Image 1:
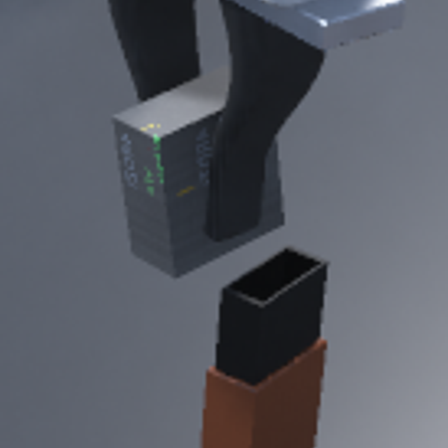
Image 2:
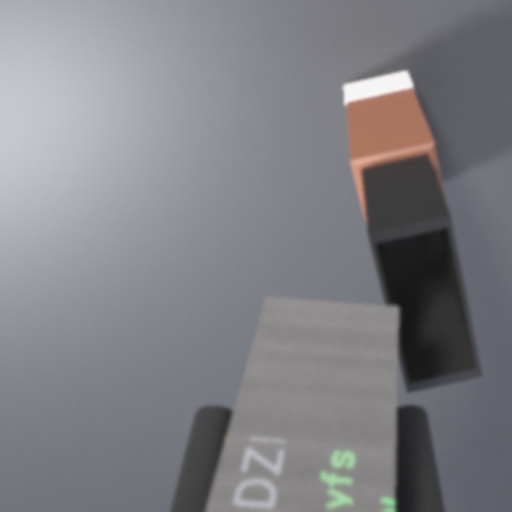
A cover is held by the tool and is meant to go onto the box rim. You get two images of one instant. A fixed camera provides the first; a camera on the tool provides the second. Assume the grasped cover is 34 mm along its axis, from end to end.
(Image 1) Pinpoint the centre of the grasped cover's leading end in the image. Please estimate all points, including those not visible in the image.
(208, 240)
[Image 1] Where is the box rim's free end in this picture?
(275, 274)
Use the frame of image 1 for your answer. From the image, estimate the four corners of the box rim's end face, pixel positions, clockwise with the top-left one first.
(220, 289), (288, 244), (328, 260), (261, 306)
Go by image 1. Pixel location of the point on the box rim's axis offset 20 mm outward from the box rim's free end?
(282, 195)
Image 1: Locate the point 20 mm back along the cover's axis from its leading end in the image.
(199, 160)
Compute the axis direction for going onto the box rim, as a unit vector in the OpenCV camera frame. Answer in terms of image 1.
[-0.03, 0.81, 0.59]
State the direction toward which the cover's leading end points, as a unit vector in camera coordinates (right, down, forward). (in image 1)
[0.13, 0.81, 0.58]
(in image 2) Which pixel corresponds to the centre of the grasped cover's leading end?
(328, 392)
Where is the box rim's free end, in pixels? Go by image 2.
(427, 308)
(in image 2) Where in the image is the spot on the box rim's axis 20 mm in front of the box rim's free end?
(454, 422)
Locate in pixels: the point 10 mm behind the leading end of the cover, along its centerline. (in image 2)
(319, 462)
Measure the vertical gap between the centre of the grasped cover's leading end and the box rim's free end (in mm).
5
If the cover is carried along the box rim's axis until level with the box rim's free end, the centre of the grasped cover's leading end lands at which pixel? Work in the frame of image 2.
(328, 364)
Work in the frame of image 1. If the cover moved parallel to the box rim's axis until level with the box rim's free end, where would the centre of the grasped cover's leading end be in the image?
(207, 261)
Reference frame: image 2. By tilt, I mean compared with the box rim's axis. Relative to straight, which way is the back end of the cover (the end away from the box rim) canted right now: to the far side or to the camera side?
Far side
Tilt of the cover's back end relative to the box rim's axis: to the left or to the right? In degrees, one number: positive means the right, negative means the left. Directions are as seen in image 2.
-6.9
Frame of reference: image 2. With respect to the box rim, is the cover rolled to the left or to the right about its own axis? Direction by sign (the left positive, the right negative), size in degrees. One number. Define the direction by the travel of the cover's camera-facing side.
-15.4
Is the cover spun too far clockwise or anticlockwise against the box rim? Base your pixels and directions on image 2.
clockwise
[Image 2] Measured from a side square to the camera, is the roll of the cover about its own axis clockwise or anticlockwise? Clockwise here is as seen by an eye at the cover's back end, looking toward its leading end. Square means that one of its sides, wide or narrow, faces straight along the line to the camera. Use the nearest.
Anticlockwise
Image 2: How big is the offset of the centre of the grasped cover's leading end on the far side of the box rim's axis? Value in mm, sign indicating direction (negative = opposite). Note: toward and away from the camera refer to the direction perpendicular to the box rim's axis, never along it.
7
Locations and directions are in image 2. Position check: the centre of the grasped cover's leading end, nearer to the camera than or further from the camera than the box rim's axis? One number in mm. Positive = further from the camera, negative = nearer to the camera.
7
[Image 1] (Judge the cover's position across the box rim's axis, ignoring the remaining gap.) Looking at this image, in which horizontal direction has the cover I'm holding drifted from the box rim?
To the left.
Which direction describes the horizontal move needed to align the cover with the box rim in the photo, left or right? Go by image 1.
Right
